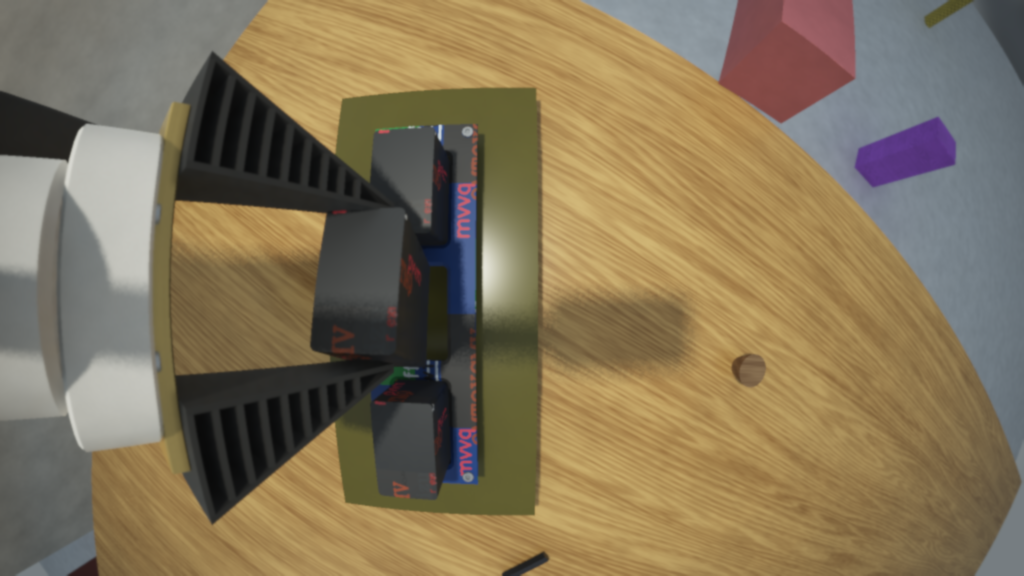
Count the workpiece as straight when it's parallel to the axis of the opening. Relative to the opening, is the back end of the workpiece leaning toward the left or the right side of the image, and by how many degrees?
Toward the right side, 3 degrees
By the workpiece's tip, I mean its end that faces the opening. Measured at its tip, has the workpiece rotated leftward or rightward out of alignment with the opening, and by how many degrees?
Leftward, 3°
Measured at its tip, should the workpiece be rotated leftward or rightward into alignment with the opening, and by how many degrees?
Rightward, 3°
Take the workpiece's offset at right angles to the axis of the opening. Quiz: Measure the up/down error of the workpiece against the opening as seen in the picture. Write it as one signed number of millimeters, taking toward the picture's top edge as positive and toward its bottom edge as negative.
+1.8 mm
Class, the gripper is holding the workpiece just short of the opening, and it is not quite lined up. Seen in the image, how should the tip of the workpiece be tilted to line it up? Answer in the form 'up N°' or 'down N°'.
up 15°
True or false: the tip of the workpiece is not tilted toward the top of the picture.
True
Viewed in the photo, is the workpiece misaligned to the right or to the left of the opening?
Left
